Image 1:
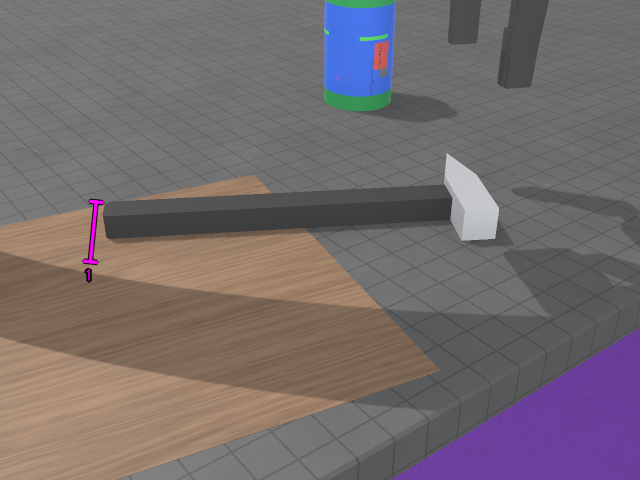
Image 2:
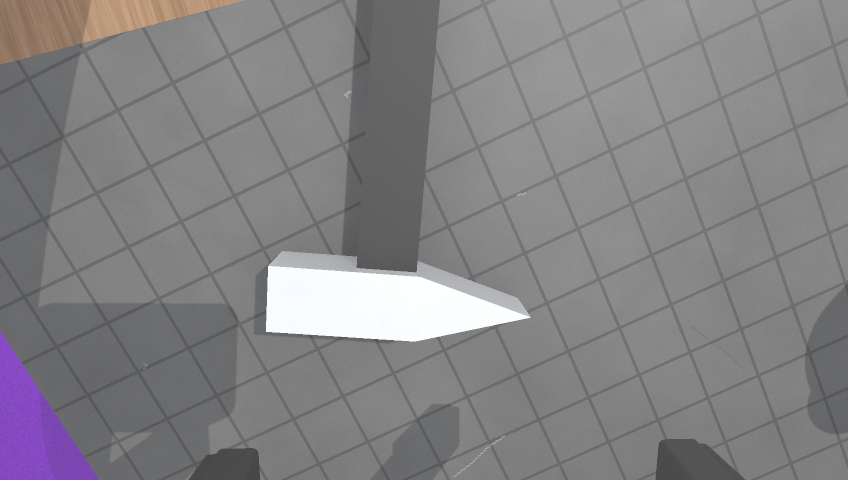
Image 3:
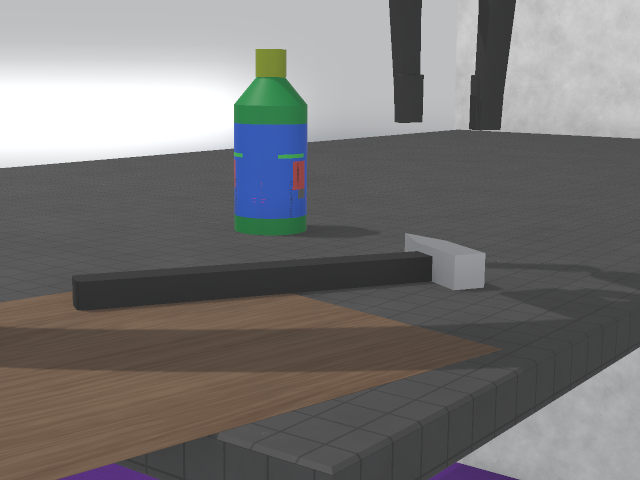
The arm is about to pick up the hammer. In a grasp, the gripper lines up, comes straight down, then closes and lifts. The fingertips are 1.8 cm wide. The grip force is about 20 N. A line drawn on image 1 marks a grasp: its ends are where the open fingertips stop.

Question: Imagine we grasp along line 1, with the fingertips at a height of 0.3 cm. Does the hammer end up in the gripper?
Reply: No.
